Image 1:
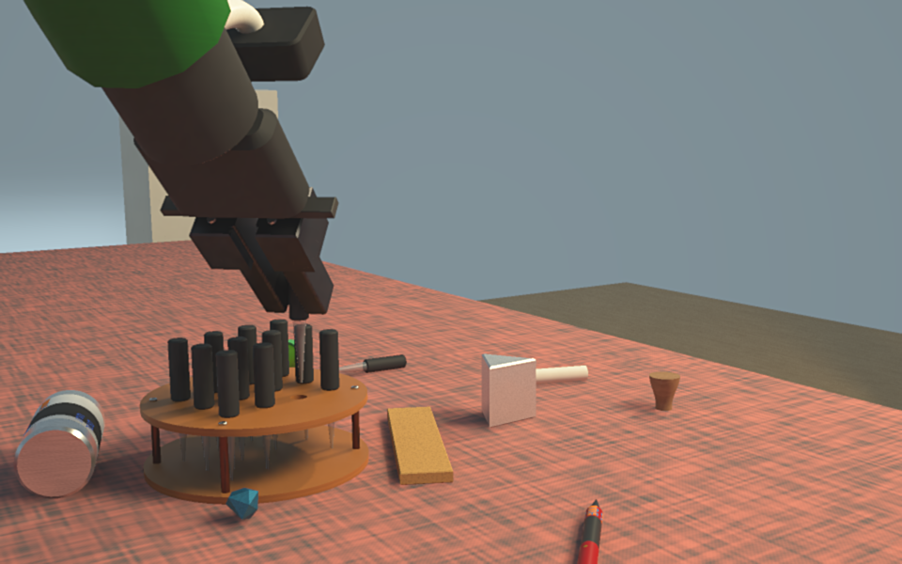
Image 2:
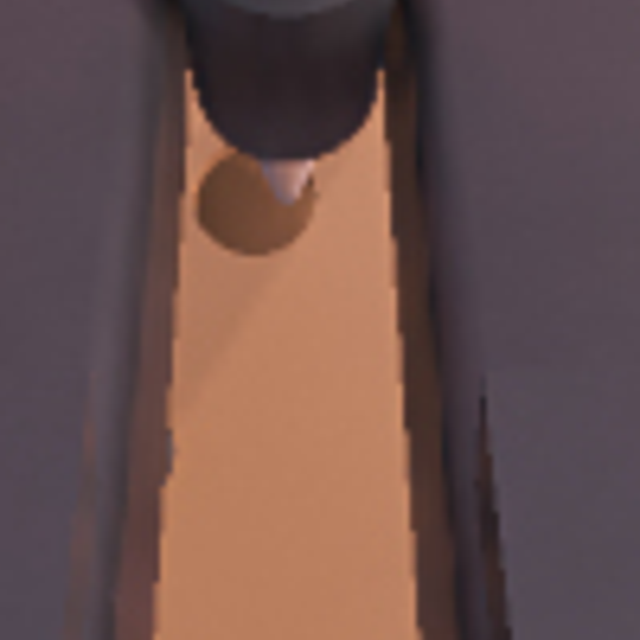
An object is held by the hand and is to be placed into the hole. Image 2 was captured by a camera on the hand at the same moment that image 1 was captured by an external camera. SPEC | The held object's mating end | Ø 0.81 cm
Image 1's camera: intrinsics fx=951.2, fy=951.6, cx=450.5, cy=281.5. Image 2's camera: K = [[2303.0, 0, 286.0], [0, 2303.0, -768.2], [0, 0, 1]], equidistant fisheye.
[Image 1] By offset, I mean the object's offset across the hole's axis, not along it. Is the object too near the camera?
Yes
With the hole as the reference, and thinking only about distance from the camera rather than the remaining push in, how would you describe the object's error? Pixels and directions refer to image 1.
Closer to the camera than the target
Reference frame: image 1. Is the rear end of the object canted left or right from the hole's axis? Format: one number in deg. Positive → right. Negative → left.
0
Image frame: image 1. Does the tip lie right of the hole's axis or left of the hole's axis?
Right
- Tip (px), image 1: [301, 382]
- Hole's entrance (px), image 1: [298, 397]
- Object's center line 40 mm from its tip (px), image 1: [299, 318]
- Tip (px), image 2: [286, 194]
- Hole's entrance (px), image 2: [253, 197]
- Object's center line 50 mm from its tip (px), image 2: [286, 35]
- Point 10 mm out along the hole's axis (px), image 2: [252, 173]
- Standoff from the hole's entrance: 9.9 mm
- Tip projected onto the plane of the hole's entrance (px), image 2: [286, 217]
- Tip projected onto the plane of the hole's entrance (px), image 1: [301, 398]
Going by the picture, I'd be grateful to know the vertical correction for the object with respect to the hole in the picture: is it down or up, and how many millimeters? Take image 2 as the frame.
Up, 1.7 mm
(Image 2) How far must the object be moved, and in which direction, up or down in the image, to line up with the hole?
1.7 mm up
